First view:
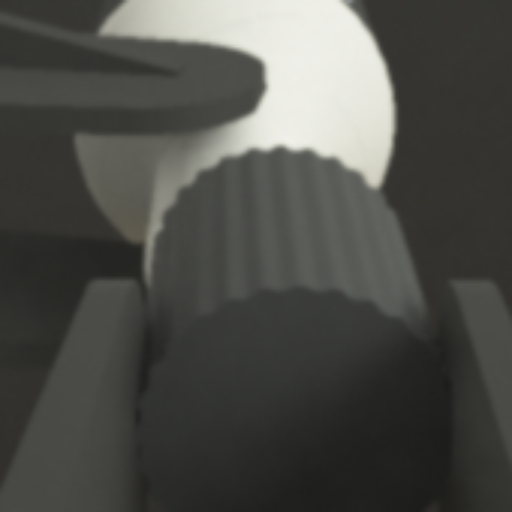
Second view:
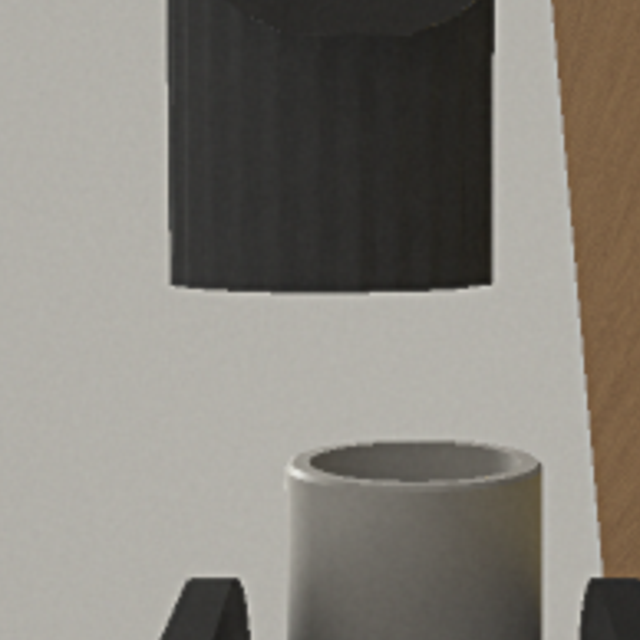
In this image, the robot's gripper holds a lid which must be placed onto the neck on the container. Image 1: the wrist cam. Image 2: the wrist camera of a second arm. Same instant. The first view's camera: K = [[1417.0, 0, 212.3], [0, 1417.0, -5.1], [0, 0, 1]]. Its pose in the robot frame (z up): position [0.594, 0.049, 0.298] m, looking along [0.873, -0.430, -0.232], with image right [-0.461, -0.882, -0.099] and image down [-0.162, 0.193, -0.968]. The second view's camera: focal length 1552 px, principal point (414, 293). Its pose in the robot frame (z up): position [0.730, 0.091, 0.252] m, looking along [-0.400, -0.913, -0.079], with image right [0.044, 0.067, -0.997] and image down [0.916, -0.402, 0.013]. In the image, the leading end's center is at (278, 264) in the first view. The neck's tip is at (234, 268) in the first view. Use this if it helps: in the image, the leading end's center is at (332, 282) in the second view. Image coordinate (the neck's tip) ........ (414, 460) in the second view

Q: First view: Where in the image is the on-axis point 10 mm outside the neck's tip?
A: (234, 319)
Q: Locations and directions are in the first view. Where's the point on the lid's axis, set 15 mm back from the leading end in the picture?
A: (287, 354)
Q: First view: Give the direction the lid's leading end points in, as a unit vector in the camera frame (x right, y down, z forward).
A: [0.00, -0.24, 0.97]
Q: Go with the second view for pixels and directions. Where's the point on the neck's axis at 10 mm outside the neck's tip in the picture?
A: (414, 302)
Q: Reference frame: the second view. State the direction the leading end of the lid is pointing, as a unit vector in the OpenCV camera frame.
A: [0.00, 1.00, 0.07]
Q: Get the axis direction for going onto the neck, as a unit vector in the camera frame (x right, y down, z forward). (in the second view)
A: [0.00, 1.00, 0.08]
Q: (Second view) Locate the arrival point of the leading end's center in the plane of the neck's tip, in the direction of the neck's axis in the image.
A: (333, 450)
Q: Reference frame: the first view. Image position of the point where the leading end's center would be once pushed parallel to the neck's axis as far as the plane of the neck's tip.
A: (274, 212)
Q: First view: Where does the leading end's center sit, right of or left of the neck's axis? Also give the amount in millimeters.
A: 4 mm right
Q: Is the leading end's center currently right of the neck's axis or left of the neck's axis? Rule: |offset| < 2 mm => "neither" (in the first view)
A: right
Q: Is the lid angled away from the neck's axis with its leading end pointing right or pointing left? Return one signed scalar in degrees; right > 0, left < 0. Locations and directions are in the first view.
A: -1
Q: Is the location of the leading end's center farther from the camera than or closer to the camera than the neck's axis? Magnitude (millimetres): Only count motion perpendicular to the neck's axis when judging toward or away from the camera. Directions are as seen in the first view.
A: 5 mm closer
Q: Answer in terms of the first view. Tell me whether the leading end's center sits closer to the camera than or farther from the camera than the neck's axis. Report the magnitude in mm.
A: 5 mm closer
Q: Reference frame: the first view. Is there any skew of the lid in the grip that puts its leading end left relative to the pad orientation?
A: yes
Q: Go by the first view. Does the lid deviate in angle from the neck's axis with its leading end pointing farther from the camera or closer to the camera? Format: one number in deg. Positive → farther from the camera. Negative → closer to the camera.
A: 0
